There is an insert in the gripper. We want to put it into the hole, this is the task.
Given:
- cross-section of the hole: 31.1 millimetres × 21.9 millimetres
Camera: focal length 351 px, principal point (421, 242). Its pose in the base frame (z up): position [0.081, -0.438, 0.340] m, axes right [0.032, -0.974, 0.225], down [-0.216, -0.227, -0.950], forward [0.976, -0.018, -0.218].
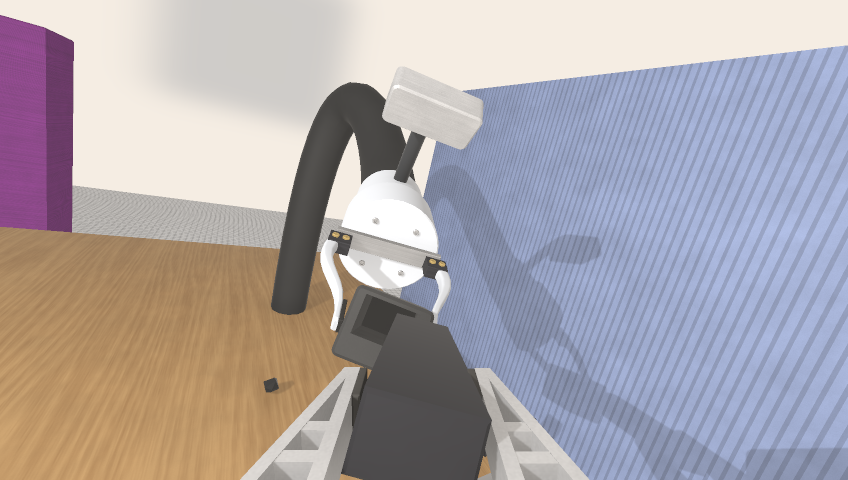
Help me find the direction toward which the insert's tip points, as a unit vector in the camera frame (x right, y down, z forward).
[-0.01, 0.07, 1.00]
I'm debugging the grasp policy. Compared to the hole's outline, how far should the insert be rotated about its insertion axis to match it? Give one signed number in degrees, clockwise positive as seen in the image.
6°
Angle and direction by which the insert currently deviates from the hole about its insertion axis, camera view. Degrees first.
6° counterclockwise
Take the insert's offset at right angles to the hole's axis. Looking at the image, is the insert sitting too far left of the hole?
No
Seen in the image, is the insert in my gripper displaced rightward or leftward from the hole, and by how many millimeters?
Rightward, 17 mm
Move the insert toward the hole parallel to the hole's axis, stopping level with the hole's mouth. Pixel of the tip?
(417, 336)
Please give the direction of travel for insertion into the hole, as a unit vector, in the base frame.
[0.93, 0.00, -0.37]
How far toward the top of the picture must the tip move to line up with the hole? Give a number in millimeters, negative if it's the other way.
6
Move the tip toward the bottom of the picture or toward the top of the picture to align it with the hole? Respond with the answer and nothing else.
Up
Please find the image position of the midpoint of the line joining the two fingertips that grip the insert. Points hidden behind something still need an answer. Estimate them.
(417, 383)
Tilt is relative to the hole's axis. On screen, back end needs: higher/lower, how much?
Higher, 5°
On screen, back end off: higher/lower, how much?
Lower, 5°
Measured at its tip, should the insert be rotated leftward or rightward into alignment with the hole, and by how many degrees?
Leftward, 3°
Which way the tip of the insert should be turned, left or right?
It should be turned to the left.
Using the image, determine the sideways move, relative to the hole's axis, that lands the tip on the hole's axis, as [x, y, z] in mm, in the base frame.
[0.9, 17.9, 2.3]
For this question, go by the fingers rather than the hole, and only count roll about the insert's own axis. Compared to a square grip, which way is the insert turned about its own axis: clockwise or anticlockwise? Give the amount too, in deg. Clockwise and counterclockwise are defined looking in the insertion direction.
Clockwise, 14 degrees
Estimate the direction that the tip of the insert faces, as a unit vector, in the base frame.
[0.96, -0.03, -0.28]
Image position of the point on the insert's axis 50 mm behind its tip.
(417, 362)
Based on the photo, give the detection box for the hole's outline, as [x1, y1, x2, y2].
[350, 293, 420, 354]
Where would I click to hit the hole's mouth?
(385, 324)
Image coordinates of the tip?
(417, 336)
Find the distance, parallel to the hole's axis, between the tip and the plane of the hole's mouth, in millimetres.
Hard to tell when looking along the axis: probably 0 to 5 mm. A side view would help.
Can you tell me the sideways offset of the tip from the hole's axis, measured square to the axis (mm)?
18 mm
